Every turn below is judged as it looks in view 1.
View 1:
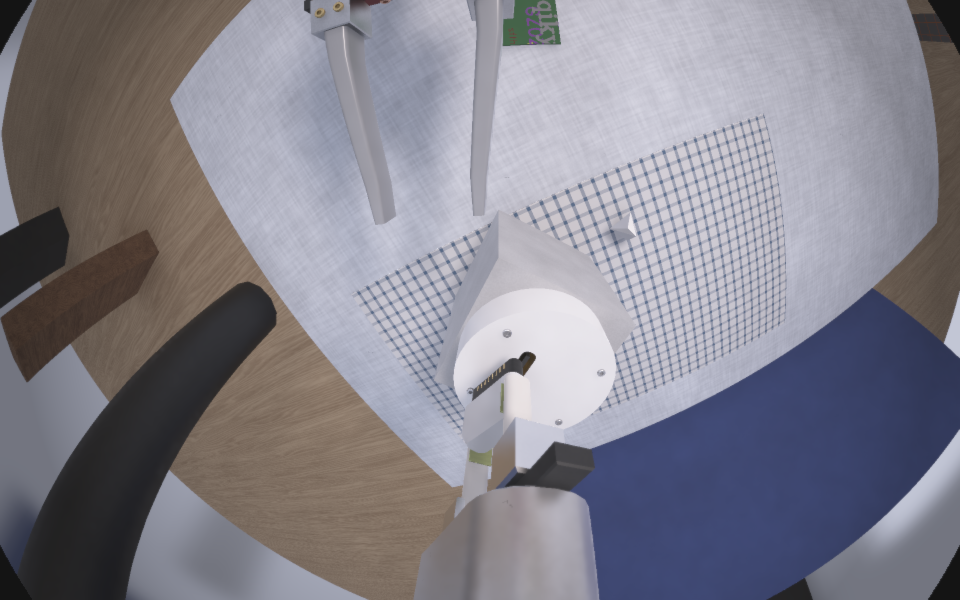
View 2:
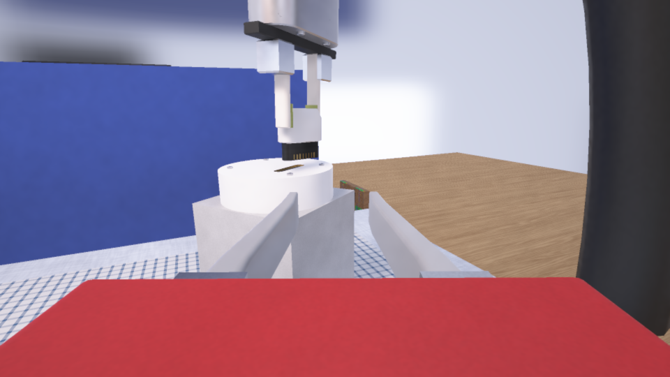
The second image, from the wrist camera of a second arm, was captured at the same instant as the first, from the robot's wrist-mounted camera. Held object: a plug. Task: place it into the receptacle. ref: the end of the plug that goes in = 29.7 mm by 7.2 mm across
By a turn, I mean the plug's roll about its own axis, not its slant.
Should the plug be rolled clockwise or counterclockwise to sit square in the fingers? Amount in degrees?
19 degrees counterclockwise
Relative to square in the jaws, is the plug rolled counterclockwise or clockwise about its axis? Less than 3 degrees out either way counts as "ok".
Clockwise
